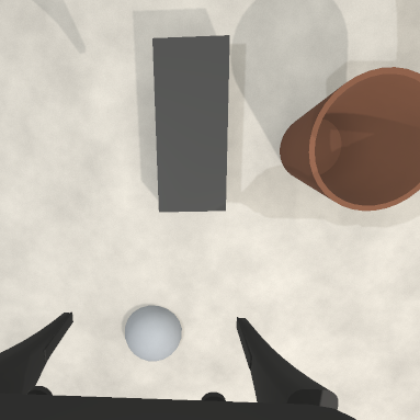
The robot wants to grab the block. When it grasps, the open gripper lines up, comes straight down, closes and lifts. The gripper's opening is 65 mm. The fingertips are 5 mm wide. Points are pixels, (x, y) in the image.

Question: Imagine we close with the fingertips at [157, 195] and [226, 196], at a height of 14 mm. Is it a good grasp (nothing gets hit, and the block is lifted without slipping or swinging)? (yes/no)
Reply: yes
